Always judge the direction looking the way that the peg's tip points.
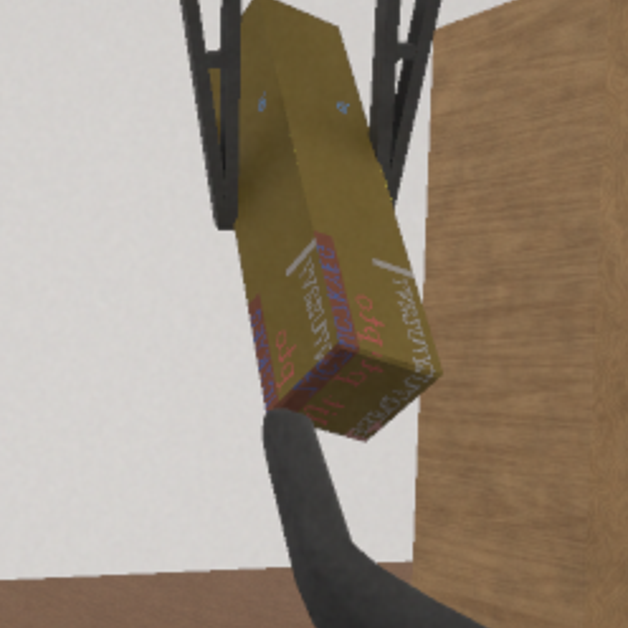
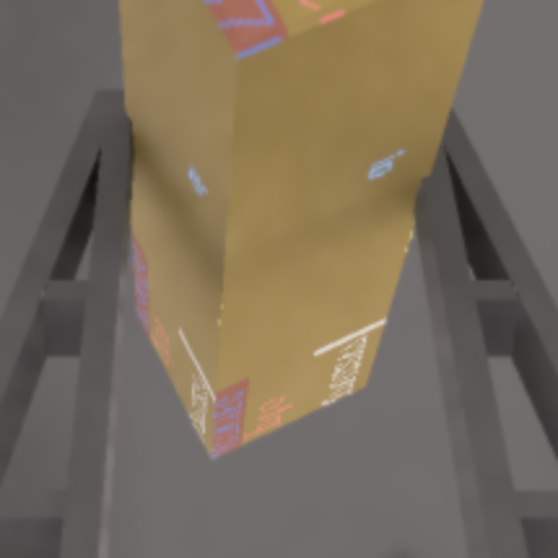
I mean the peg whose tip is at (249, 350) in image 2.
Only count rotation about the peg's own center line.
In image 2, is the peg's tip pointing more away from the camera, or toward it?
away
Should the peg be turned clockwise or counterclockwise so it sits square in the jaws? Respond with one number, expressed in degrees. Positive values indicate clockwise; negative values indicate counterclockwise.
26.4
